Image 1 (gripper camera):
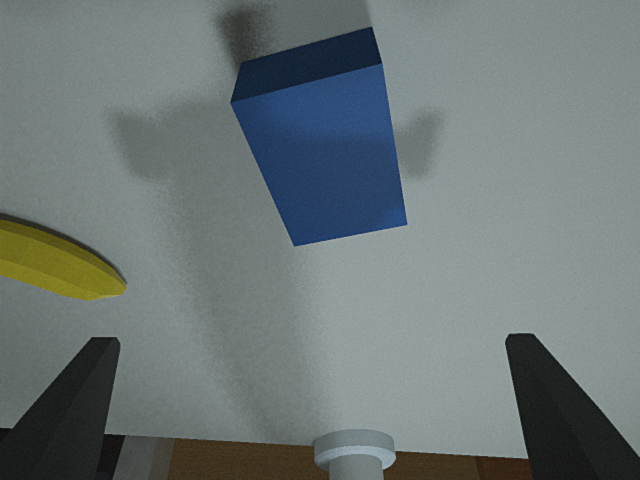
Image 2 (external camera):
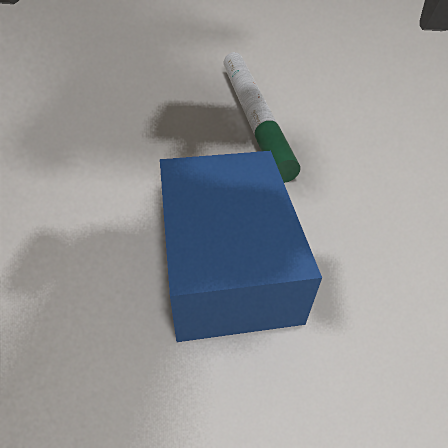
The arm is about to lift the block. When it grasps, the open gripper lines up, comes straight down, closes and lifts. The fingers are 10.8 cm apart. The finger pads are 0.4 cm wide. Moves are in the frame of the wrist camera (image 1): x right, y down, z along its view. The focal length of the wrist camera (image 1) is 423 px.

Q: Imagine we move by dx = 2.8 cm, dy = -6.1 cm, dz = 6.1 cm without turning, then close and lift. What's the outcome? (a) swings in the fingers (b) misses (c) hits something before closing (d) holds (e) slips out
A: d

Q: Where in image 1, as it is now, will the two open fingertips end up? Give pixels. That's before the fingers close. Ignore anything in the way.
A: [253, 161] and [508, 160]

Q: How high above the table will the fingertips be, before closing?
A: 2.1 cm

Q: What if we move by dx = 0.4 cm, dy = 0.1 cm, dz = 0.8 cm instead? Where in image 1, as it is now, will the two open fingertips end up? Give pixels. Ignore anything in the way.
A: [143, 338] and [508, 335]
